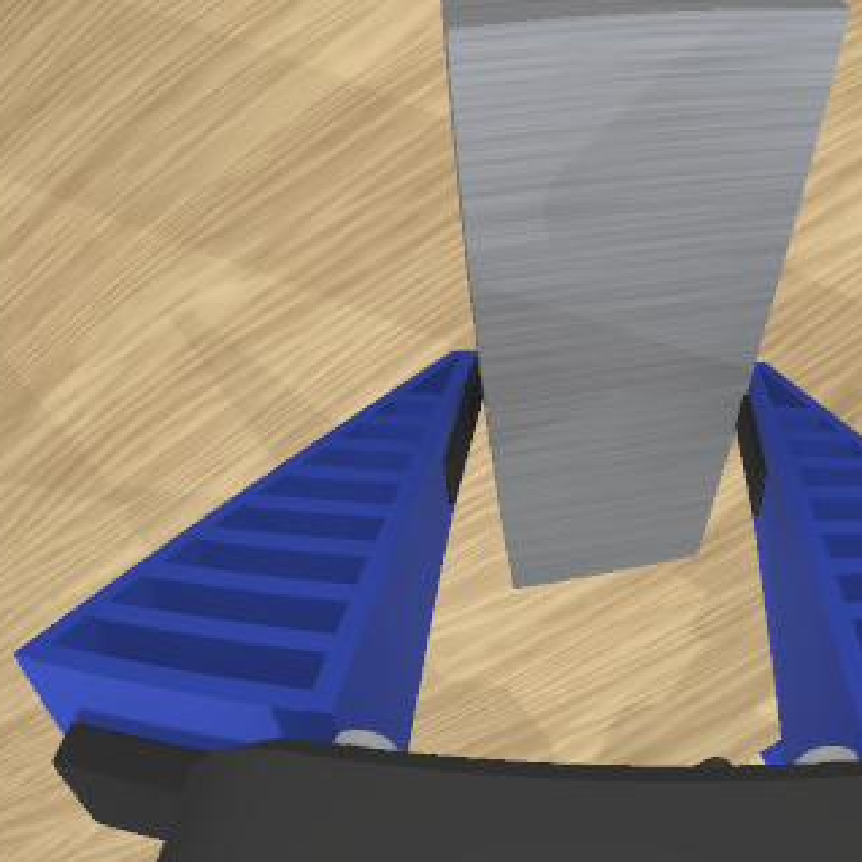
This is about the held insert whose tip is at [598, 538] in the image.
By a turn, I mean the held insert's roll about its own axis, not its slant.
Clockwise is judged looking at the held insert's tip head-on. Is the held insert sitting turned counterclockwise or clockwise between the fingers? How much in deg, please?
clockwise, 14 degrees
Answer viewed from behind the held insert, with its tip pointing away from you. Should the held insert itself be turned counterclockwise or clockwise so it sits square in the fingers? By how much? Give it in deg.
clockwise, 14 degrees
